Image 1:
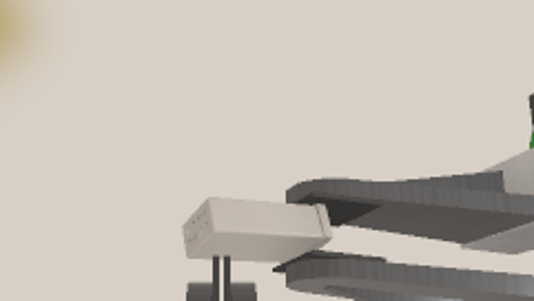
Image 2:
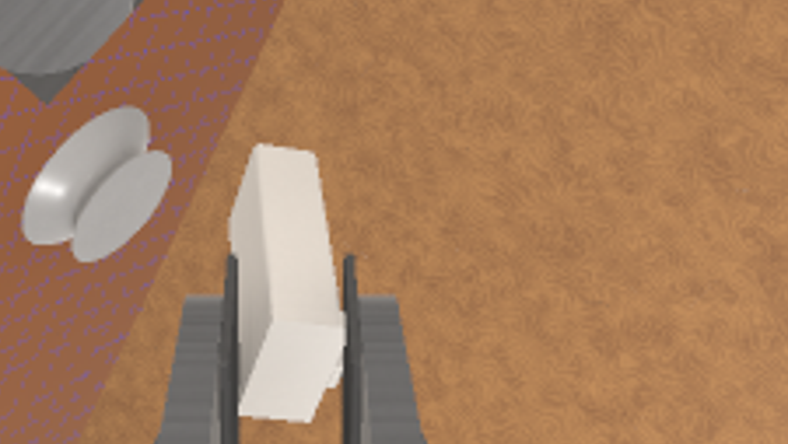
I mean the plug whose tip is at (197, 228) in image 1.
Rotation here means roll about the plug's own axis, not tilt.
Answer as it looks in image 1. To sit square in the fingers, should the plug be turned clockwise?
Yes
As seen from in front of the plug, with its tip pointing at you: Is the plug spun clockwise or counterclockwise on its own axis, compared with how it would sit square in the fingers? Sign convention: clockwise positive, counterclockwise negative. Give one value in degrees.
-16
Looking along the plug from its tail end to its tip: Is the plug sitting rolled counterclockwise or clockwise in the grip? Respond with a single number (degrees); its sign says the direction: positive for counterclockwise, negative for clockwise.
-16
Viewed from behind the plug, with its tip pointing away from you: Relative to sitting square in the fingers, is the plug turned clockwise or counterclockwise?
Clockwise
